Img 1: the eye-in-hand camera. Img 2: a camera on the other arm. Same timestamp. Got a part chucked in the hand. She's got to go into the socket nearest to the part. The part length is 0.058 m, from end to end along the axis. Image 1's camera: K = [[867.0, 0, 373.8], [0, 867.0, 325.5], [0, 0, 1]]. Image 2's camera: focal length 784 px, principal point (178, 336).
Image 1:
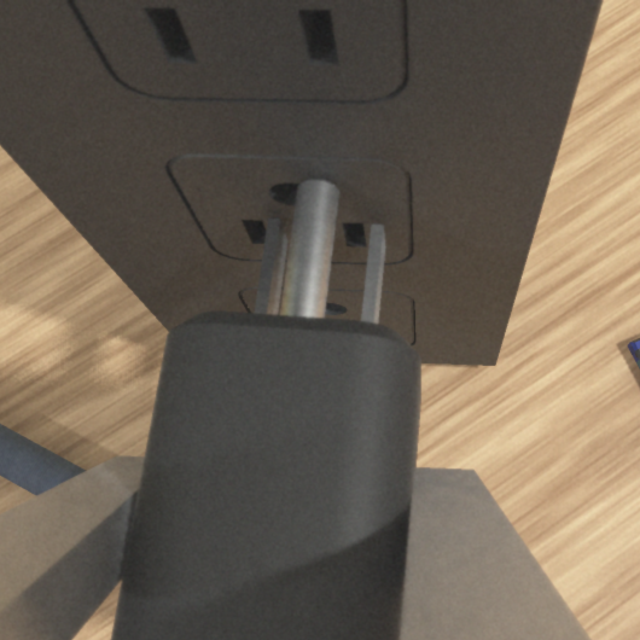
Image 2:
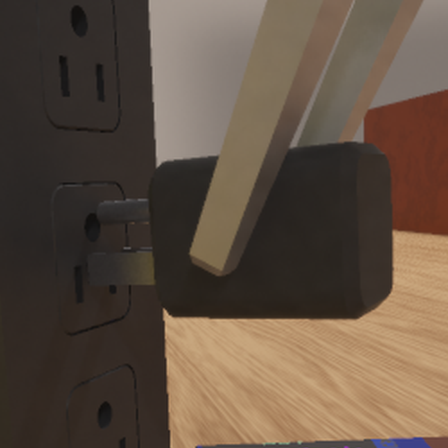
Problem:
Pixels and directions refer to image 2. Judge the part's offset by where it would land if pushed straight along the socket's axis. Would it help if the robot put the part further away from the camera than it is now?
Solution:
No
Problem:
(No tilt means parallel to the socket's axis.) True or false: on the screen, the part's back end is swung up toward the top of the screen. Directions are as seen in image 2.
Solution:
True
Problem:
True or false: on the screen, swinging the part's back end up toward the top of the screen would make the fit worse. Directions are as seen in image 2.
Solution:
True
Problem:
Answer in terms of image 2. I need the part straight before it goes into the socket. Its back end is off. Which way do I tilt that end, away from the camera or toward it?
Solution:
Away from the camera.
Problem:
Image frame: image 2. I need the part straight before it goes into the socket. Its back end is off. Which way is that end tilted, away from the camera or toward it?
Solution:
Toward the camera.
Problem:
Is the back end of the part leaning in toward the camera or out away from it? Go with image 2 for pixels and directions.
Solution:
toward
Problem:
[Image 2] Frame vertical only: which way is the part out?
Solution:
Toward the top
